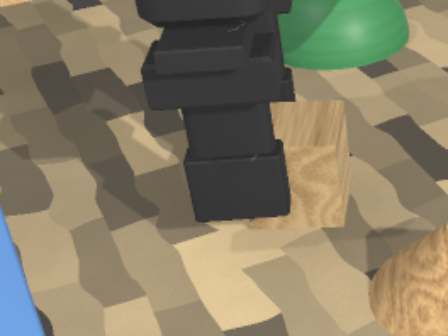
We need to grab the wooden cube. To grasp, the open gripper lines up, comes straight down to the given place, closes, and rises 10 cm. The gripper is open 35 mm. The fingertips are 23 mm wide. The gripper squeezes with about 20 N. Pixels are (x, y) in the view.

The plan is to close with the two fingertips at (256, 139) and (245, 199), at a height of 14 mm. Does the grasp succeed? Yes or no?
Yes
